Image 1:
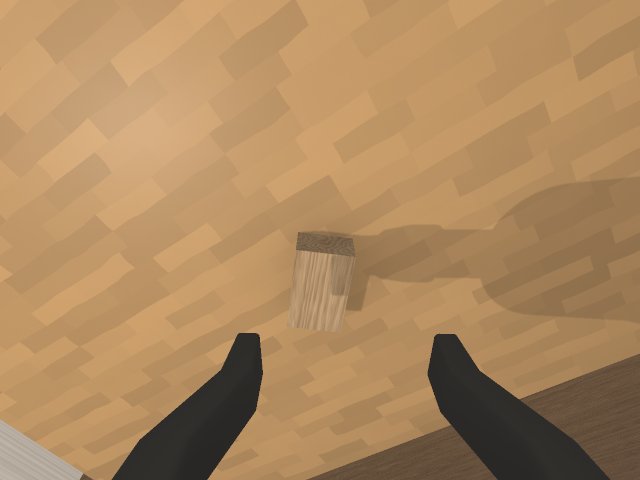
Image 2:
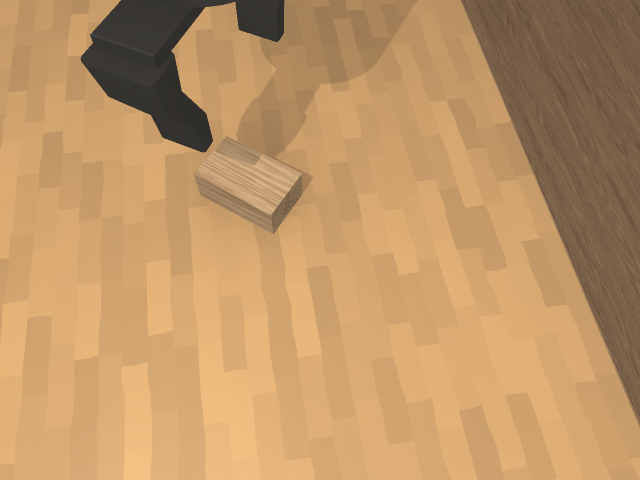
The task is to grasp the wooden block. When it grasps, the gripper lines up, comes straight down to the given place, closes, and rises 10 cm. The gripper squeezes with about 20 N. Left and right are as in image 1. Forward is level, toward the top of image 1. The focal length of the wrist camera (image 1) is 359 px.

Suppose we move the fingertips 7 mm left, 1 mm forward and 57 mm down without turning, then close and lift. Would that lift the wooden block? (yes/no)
yes

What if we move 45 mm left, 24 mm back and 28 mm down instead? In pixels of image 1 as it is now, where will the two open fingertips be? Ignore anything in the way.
(178, 349) and (311, 350)

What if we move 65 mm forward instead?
(244, 187) and (461, 188)

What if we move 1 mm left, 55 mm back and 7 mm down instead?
(269, 433) and (407, 433)

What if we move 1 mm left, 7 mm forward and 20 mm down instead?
(264, 305) and (416, 306)
